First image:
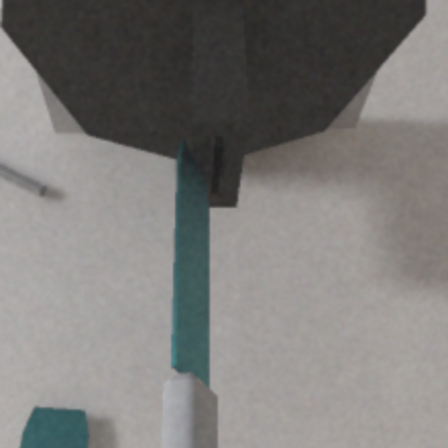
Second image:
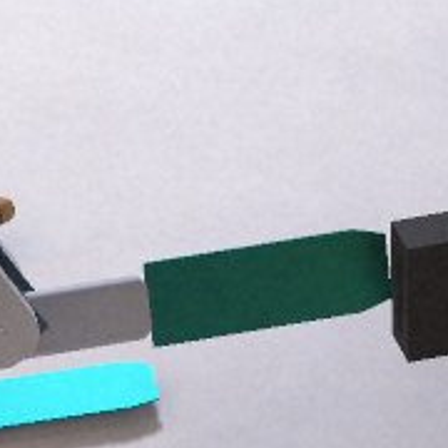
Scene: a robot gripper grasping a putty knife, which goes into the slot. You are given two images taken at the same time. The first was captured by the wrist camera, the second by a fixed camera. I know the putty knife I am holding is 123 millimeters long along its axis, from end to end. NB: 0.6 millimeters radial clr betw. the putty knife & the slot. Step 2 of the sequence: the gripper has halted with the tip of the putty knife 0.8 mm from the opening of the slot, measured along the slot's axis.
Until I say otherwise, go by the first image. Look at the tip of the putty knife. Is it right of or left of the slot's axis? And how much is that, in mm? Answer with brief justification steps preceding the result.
Leading end at [194, 160], slot at [217, 169]
Gap along the axis ≈ 0.8 mm
Pushed straight in, it lands at [194, 158]
Its miss has a component of 22.7 px left
Scale that way ≈ 3.85 px/mm
Offset = 22.7 / 3.85 = 5.9 mm
=> Left, 5.9 mm

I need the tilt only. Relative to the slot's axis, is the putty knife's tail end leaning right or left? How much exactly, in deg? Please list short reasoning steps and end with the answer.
Leading end at [194, 160]
50 mm back along its center line: [192, 339]
If it were straight, that would be at [194, 340]
The difference has a component of 2.3 px left
At about 4.54 px/mm, that's 2.3 / 4.54 = 0.5 mm
Its tail end leans asin(0.5 / 50) = 1° that way, so its leading end points right
=> Left, 1°

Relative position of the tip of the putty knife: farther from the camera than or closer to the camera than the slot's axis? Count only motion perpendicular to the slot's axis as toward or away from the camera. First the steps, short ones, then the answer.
The first image: leading end at [194, 160], slot at [217, 169]
The second image: leading end at [388, 265], slot at [399, 292]
Let g be the gap along the axis, d the offset away from the first image's camera, and s the offset to the right in the first image
s ≈ -5.9 mm
In the first image it looks -2.3 mm out along the axis: 0.76 g + 0.65 d + 0.02 s = -2.3
In the second image it looks -6.9 mm across the axis (down is positive): 0.84 d + 0.54 s = -6.9
Solving: g = 0.9 mm, d = -4.4 mm
=> Closer

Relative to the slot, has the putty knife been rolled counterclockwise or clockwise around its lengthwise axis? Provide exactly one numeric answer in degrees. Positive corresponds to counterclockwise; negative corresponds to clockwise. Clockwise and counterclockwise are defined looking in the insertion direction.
+21
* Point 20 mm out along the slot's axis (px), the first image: [218, 233]
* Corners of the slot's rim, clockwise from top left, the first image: [214, 138], [224, 138], [219, 195], [211, 195]
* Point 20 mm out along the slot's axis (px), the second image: [320, 307]
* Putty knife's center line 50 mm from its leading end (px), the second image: [188, 298]
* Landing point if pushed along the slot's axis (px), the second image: [391, 265]

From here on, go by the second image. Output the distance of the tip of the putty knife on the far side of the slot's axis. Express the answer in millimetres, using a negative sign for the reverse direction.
+2.6

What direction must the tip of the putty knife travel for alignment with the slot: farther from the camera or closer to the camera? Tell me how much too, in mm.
Closer, 2.6 mm
